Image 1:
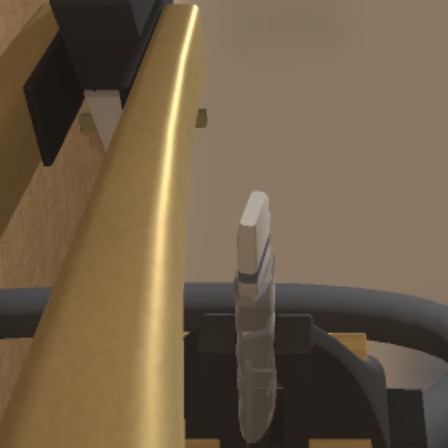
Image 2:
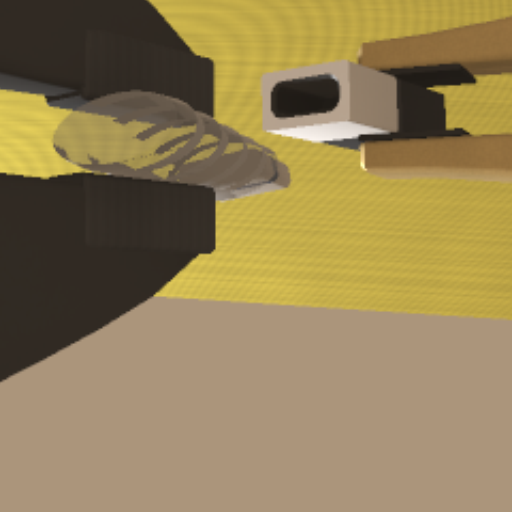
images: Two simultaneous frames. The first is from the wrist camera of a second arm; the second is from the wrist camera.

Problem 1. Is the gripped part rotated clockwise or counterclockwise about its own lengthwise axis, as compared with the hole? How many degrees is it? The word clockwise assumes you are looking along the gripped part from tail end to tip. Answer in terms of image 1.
10 degrees counterclockwise
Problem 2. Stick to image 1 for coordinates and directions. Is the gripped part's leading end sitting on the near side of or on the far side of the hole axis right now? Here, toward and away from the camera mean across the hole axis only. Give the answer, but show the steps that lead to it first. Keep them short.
Image 1: tip at (253, 207), hole at (149, 108)
Image 2: tip at (256, 184), hole at (304, 96)
Let g be the gap along the axis, d the offset away from image 1's camera, and s the offset to the right in image 1
s ≈ 16.5 mm
In image 1 it looks 27.3 mm out along the axis: 0.6 g - 0.79 d + 0.08 s = 27.3
In image 2 it looks 4.0 mm out along the axis: 0.59 g + 0.81 d - 0.01 s = 4.0
Solving: g = 25.6 mm, d = -13.5 mm
So: near side
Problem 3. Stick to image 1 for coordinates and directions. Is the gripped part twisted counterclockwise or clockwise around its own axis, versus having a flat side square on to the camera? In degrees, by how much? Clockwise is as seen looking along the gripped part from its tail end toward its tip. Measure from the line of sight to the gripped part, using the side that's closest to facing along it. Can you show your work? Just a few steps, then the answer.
Across its tip, its midline runs from (245, 206) to (260, 208)
Square to the camera, that would run from (245, 208) to (260, 207)
So it's rolled about 16° counterclockwise
So: 16 degrees counterclockwise
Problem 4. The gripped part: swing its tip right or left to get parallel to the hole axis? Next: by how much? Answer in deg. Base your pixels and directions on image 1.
7 degrees left
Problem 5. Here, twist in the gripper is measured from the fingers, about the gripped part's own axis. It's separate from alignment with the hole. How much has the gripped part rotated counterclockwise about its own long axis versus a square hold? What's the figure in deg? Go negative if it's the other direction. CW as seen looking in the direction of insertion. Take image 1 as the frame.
10
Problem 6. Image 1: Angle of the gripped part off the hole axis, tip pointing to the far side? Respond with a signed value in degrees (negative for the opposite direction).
21
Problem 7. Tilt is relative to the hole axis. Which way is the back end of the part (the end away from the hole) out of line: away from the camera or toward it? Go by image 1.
Toward it
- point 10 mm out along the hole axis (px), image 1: (157, 136)
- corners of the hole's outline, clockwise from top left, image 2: (273, 86), (336, 76), (336, 107), (273, 115)
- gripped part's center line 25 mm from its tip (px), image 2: (209, 165)
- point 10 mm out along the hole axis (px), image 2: (273, 88)
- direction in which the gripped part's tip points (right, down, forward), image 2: [0.33, 0.01, 0.94]
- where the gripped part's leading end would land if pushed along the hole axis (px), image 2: (338, 195)
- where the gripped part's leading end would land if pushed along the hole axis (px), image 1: (245, 142)
